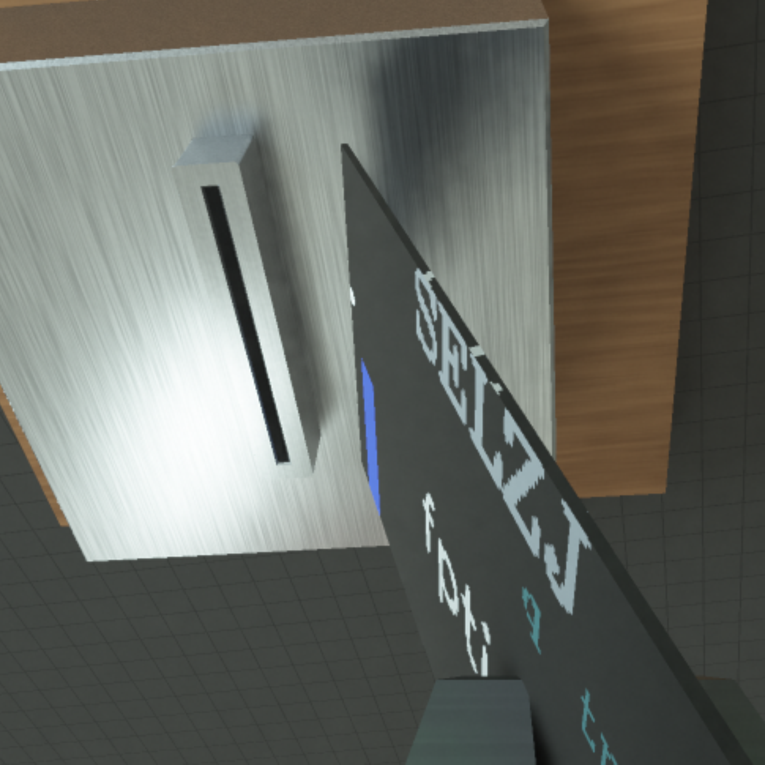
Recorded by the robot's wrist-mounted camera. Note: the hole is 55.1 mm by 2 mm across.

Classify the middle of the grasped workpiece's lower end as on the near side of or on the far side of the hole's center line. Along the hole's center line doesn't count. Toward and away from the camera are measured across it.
near side

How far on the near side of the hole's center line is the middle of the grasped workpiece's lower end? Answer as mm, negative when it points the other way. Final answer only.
14.0

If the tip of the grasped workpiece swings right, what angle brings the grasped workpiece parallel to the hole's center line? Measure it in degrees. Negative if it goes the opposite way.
17.4

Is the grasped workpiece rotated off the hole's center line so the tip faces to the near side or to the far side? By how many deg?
far side, 9.6 degrees

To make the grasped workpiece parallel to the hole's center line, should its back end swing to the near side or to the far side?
far side

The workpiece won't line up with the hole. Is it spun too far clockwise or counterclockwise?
It's spun 5.3° too far clockwise.
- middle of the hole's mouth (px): (251, 341)
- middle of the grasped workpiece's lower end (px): (354, 318)
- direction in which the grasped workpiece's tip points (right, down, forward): [-0.33, -0.40, 0.86]
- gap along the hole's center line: 6.1 mm
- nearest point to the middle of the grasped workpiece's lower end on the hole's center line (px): (242, 367)
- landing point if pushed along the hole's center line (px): (359, 293)
